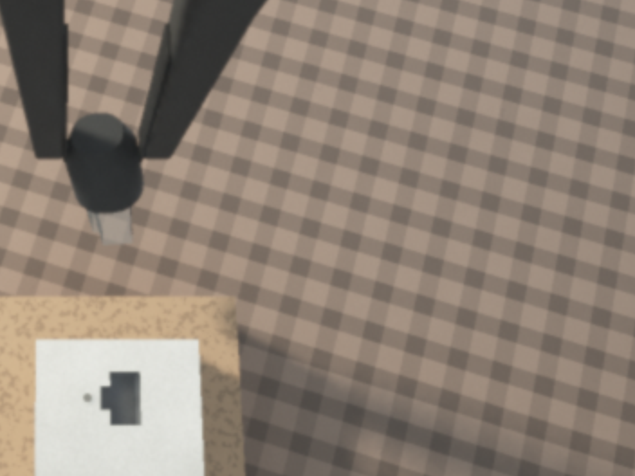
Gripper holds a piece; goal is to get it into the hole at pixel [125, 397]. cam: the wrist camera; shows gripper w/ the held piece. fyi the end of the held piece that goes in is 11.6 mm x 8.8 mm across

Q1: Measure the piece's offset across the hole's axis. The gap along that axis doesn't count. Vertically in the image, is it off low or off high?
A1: High

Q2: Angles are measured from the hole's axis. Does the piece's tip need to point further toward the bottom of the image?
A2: No

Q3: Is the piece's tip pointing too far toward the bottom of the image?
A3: Yes

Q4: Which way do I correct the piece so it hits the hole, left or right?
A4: right

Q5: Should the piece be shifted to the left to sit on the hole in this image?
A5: No

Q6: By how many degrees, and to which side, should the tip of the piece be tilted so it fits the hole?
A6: 10.5° to the left

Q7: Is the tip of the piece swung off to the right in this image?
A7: Yes.

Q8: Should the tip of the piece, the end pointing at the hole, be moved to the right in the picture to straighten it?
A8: No
